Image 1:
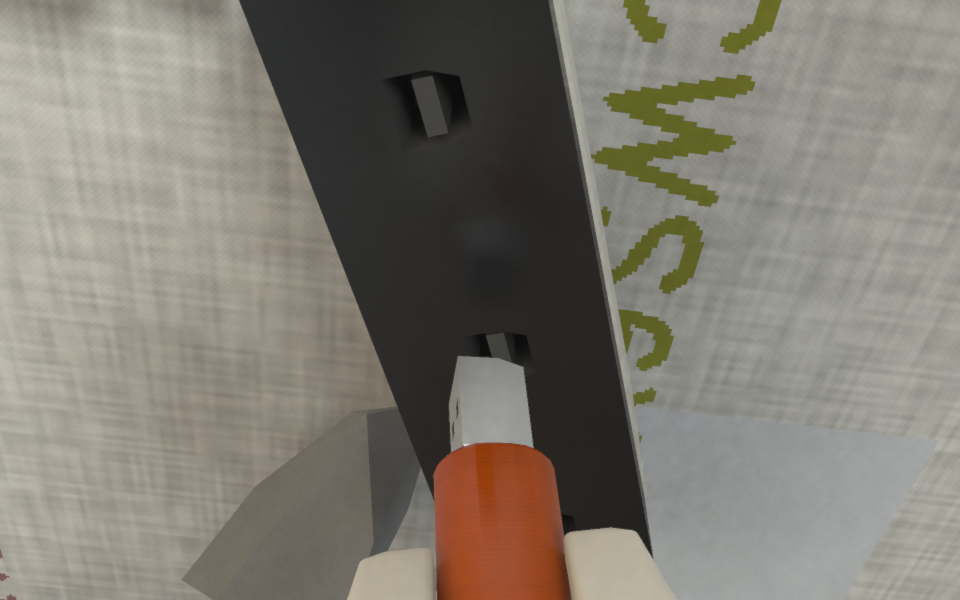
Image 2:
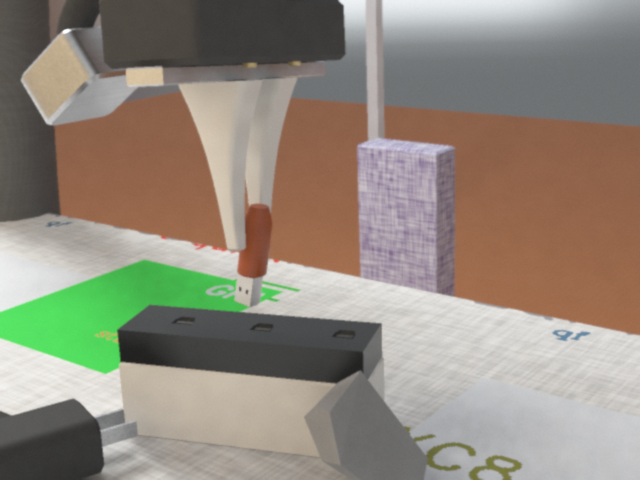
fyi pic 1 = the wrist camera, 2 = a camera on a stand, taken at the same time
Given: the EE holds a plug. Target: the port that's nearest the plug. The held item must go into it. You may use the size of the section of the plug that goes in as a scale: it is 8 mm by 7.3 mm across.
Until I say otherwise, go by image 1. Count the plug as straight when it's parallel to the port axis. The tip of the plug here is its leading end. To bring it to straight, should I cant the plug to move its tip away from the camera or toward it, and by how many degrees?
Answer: Tip away from the camera, 8°

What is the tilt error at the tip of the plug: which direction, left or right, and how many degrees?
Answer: Left, 6°

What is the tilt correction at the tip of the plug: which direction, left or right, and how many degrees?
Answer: Right, 6°

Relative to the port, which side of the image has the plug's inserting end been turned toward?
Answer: Left

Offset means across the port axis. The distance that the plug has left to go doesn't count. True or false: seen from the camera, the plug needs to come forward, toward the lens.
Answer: False

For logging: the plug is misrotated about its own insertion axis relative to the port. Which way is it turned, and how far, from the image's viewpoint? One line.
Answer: clockwise 21 degrees

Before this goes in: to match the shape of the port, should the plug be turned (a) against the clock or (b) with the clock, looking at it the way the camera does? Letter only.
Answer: a

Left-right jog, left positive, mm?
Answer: -1.6 mm

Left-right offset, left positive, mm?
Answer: 1.6 mm
